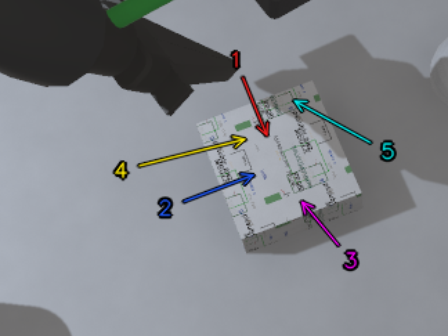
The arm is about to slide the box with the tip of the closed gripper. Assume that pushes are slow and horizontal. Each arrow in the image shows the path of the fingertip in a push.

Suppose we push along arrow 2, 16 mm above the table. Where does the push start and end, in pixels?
From [183, 201] to [252, 175]

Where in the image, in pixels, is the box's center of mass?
[279, 166]

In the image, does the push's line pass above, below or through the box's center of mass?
Through it

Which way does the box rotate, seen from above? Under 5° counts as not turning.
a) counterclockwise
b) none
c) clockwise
b
